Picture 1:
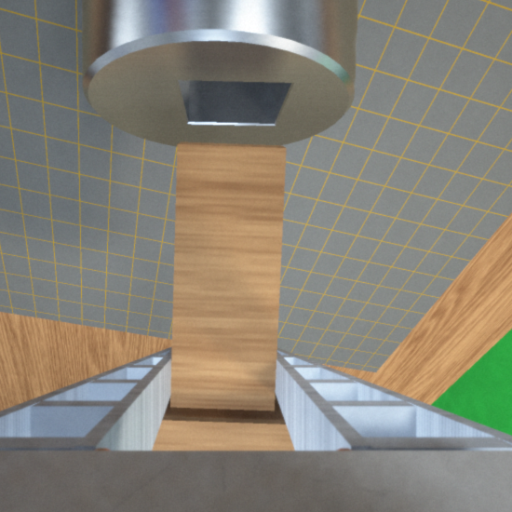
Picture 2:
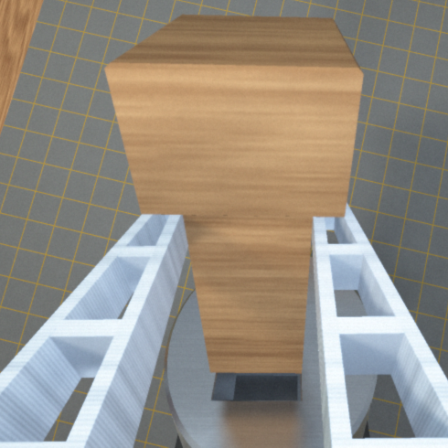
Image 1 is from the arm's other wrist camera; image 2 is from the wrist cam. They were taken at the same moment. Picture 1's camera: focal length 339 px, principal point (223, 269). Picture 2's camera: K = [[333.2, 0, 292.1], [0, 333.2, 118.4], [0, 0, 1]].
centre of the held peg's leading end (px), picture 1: (230, 157)
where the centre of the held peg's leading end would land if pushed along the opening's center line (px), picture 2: (261, 351)
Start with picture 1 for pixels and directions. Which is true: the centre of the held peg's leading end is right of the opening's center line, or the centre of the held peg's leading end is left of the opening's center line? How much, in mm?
left, 1 mm
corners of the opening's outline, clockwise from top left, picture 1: (177, 81), (292, 83), (274, 125), (188, 123)
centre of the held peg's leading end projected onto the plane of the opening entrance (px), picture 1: (231, 106)
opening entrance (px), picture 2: (260, 351)
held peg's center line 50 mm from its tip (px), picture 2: (257, 256)
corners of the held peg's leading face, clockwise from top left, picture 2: (228, 292), (297, 292), (298, 371), (213, 370)
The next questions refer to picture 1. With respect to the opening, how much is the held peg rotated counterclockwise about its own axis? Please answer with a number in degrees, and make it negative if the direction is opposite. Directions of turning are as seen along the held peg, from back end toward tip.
0
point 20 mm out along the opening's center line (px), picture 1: (232, 155)
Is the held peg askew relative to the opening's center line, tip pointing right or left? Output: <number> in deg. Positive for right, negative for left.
+1
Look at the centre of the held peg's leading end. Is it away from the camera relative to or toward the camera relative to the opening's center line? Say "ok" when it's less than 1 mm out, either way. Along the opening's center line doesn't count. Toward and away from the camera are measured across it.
ok
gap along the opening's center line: 21 mm
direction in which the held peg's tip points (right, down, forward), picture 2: [-0.02, 0.88, 0.47]
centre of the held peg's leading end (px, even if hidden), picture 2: (259, 327)
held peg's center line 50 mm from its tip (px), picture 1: (226, 277)
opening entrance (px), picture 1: (233, 106)
